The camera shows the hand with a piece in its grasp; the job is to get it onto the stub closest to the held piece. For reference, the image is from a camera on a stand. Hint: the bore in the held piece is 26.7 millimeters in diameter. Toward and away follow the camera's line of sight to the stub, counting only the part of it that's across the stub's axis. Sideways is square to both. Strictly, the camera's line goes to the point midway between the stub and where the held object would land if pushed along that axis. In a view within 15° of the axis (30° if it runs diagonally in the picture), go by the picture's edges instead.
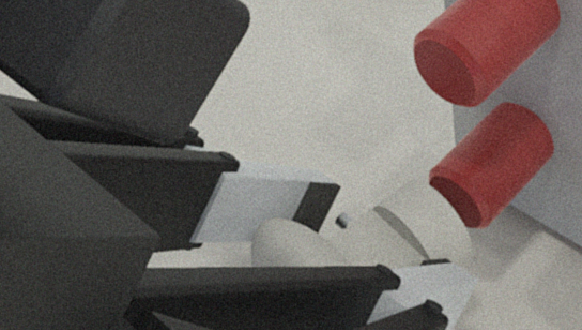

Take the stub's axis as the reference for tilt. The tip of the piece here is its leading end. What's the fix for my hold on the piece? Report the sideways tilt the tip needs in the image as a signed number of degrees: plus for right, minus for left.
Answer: -7°
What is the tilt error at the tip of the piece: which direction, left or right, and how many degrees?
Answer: Right, 7°
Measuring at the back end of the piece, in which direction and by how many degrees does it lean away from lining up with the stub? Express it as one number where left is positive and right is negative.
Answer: +7°
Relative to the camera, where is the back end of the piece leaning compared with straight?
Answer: Away from the camera
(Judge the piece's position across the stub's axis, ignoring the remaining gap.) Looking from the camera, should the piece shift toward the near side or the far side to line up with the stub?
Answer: Near side
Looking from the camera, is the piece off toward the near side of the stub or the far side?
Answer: Far side
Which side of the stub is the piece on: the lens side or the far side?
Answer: the far side
